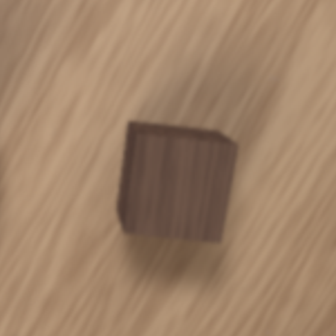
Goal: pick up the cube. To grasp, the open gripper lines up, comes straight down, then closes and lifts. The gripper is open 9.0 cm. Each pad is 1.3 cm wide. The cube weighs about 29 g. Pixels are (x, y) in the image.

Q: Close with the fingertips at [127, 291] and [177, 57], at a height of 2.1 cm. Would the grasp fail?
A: No
